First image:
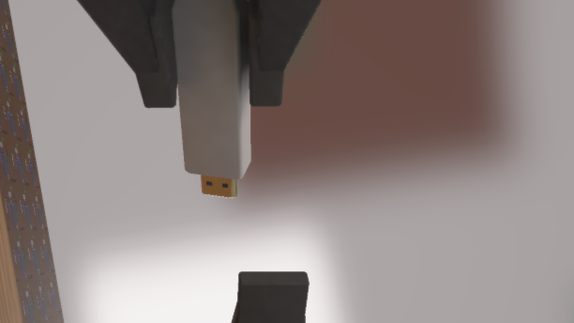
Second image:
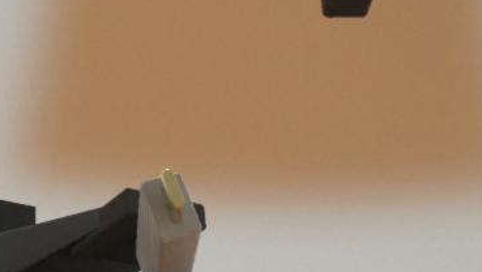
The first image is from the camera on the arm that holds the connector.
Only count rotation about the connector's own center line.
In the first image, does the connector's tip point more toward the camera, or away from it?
away
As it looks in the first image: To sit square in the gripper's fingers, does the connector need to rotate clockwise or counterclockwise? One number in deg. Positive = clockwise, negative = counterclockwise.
-15
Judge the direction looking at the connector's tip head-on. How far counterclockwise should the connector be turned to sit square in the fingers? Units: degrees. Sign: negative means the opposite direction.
-15
